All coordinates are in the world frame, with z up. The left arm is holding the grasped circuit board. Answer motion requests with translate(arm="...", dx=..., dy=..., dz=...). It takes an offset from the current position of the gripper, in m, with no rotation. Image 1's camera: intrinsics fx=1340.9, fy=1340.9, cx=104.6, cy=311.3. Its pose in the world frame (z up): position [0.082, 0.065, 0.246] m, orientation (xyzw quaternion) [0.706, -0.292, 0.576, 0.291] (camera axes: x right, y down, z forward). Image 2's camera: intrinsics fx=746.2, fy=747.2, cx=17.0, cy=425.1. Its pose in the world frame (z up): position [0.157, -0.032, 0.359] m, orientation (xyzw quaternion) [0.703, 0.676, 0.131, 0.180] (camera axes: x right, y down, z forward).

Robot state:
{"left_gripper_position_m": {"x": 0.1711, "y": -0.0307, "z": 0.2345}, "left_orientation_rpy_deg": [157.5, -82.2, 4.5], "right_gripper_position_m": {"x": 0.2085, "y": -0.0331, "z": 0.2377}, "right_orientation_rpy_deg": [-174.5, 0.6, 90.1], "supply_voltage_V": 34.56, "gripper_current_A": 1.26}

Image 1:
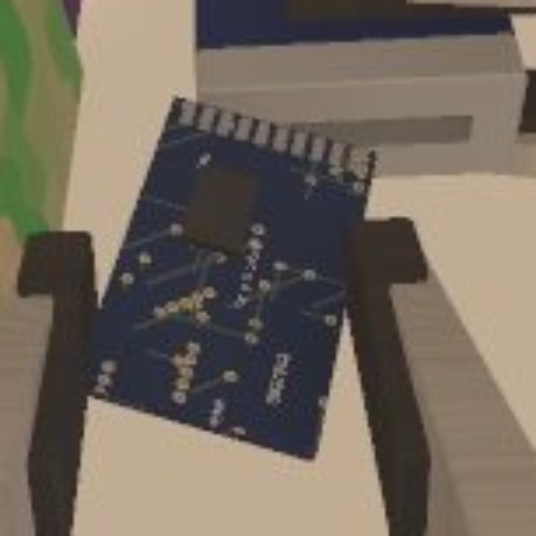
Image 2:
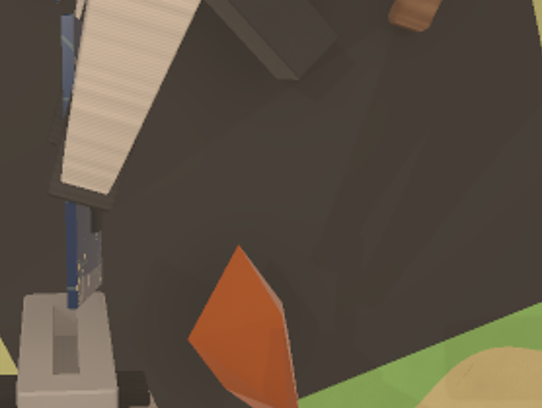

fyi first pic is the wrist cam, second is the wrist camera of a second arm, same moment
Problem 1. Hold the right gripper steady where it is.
translate(arm="right", dx=0.0000, dy=0.0000, dz=0.0000)

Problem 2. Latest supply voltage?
34.56 V
